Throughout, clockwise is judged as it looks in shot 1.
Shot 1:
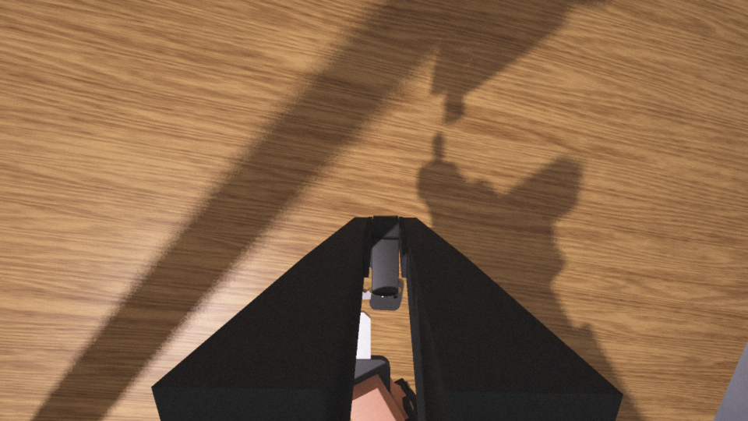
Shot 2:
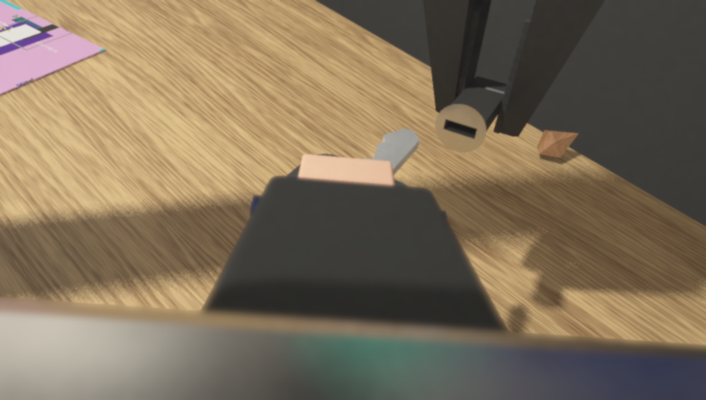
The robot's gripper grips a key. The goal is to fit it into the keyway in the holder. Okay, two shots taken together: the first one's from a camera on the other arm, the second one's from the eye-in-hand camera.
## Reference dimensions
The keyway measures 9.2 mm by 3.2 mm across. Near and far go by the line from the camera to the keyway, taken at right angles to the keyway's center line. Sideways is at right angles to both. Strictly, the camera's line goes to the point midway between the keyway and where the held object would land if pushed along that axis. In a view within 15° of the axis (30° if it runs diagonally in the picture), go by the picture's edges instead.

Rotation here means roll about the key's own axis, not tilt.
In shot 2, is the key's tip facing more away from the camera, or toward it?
away
